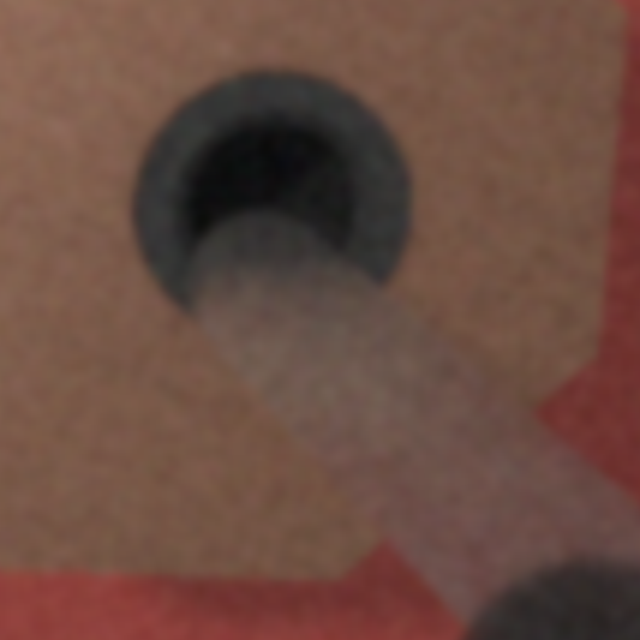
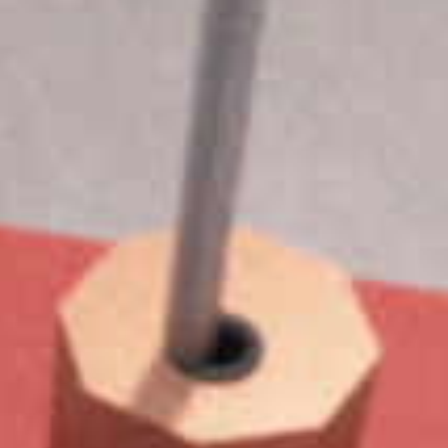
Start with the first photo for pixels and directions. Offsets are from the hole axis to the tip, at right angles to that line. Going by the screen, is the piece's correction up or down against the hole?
The correction is up on the screen.

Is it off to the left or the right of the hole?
left

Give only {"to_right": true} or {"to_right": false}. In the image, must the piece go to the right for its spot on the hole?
{"to_right": true}
